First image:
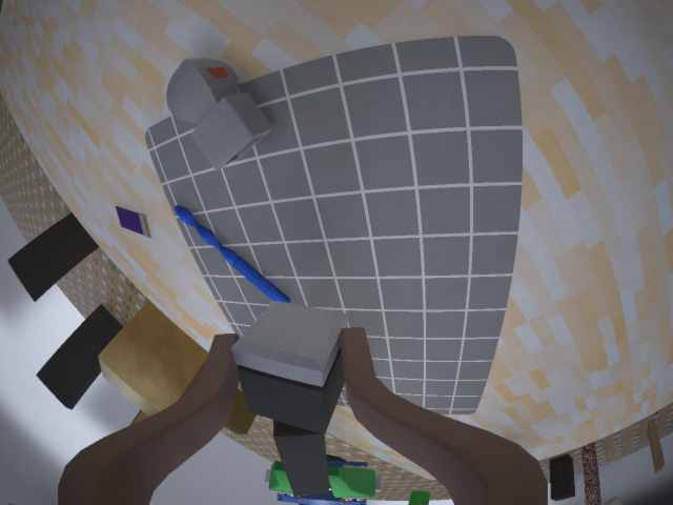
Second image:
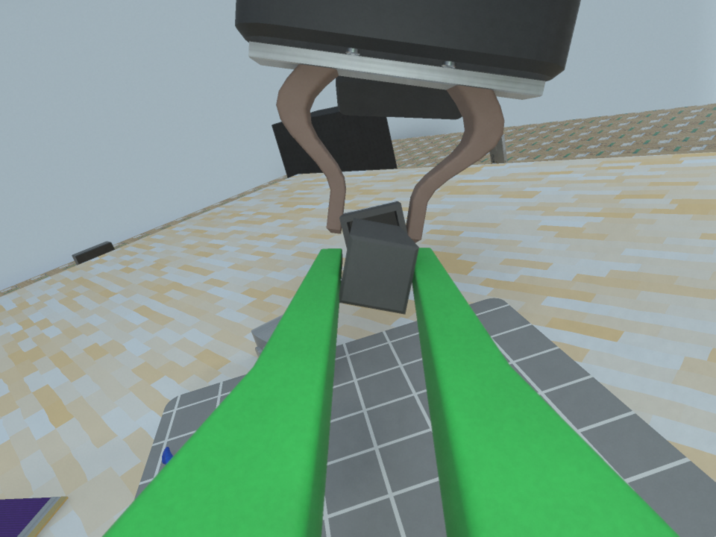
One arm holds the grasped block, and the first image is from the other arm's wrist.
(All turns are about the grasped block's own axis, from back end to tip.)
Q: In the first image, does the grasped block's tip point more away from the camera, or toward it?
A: Toward
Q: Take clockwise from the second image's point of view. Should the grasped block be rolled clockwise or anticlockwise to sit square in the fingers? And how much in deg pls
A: Anticlockwise, 11°
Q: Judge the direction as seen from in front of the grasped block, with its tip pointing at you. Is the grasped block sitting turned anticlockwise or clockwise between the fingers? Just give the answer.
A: Anticlockwise
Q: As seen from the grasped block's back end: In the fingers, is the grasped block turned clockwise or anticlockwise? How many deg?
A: Clockwise, 11°
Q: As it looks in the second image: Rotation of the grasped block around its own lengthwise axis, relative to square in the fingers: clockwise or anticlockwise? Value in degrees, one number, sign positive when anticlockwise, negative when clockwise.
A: -11
